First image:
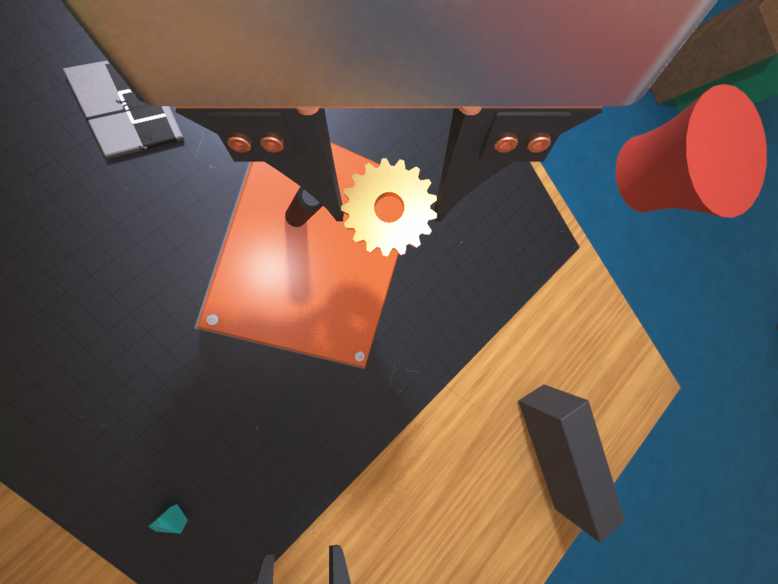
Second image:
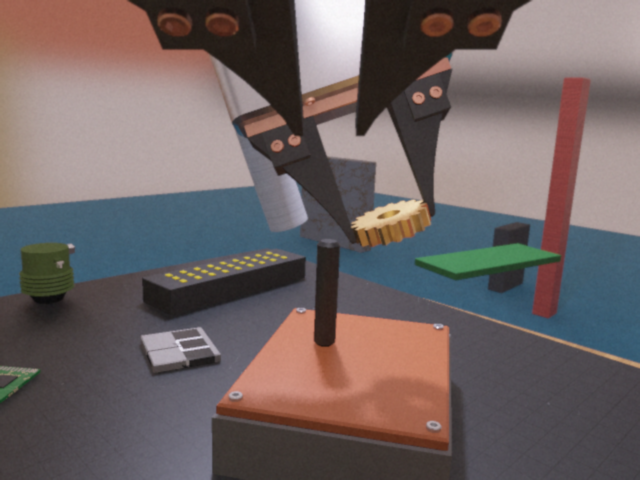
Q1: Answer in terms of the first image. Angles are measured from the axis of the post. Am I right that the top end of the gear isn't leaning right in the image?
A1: Yes

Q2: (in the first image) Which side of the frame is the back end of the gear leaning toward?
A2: Left

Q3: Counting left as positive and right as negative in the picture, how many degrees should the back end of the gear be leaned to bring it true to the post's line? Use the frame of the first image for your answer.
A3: -21°

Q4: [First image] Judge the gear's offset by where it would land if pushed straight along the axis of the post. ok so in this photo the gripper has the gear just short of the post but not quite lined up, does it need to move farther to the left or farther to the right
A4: farther to the left

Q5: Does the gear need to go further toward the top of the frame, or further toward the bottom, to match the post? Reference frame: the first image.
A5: Further toward the top

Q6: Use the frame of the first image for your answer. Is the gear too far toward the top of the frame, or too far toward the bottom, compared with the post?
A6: Too far toward the bottom

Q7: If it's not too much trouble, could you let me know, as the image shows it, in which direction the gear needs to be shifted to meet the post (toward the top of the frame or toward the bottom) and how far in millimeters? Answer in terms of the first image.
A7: Toward the top of the frame, 4.7 mm
